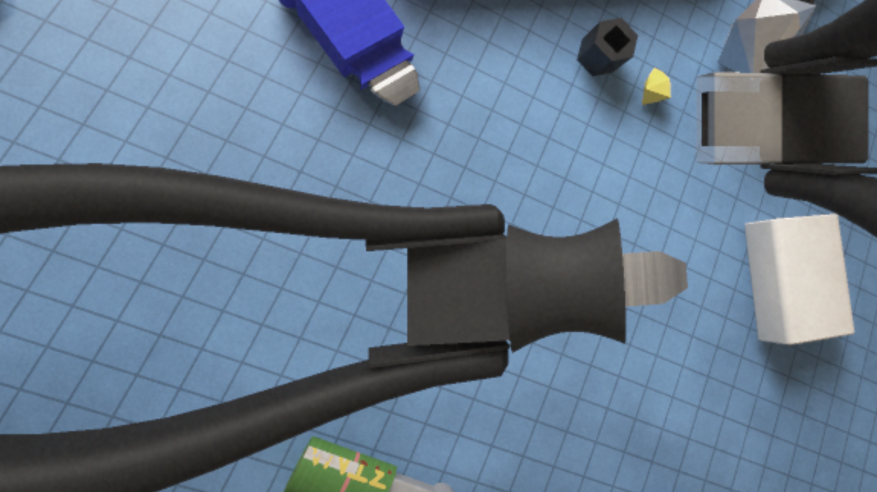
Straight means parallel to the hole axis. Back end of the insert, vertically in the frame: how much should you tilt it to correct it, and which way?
2°, up

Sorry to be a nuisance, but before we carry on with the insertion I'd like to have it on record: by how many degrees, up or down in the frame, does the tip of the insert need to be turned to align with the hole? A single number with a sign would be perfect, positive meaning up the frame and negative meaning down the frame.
-2°

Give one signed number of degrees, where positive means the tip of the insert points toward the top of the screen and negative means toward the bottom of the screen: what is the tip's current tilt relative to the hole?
2

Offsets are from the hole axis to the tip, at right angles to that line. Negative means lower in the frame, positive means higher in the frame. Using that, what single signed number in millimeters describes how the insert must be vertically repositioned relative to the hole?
+41.2 mm

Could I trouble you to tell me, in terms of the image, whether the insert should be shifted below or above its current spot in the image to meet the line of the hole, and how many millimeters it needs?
Above, 41.2 mm

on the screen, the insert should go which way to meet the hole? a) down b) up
b

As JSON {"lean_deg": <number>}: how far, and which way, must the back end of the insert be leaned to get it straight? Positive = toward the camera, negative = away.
{"lean_deg": 7}

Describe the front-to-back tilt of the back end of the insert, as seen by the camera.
Leaning away from the camera

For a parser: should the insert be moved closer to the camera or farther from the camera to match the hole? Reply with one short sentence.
It should be moved closer to the camera.
